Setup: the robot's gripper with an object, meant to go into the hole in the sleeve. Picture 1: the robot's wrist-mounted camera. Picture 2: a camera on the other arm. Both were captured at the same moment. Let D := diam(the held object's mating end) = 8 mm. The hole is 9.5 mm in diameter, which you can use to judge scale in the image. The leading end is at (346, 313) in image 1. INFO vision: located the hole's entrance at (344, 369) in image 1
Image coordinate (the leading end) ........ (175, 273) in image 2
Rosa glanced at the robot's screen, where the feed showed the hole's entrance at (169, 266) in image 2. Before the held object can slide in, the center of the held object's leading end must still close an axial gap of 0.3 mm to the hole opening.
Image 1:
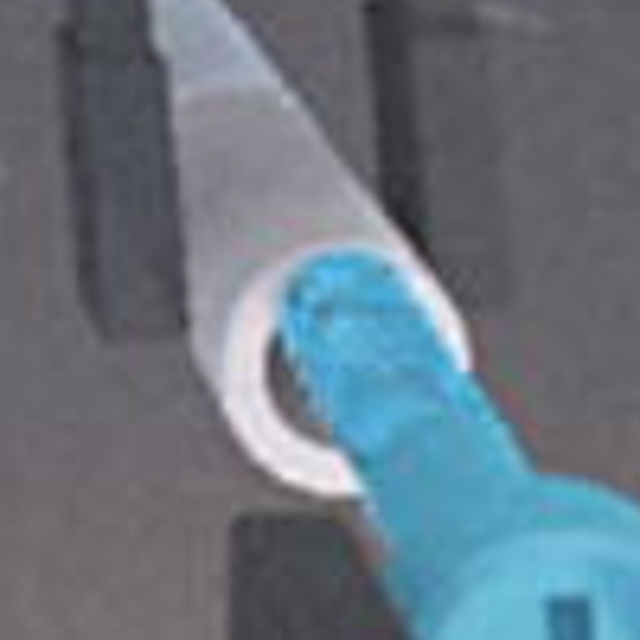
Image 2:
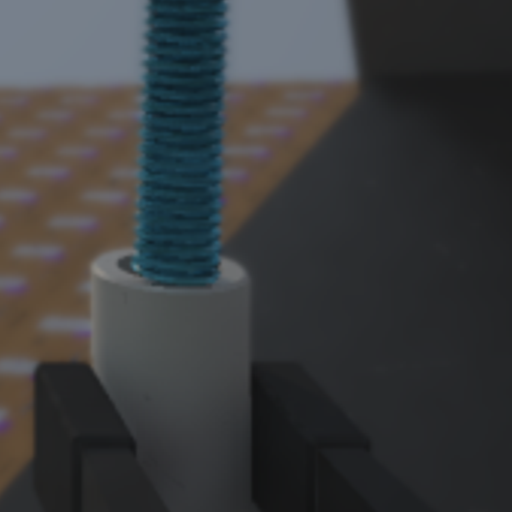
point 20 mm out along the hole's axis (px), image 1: (428, 503)
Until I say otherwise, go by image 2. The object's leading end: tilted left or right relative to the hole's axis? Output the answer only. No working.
left
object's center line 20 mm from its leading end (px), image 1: (413, 431)
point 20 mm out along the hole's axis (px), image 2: (166, 51)
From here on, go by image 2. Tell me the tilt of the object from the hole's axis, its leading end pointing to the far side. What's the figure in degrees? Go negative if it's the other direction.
1
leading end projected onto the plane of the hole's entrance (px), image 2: (175, 277)
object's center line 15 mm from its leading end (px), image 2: (182, 109)
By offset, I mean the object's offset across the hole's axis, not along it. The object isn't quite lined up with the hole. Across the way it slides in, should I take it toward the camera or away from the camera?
away
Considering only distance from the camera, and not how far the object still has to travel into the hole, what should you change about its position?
Move it farther from the camera
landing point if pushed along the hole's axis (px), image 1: (344, 311)
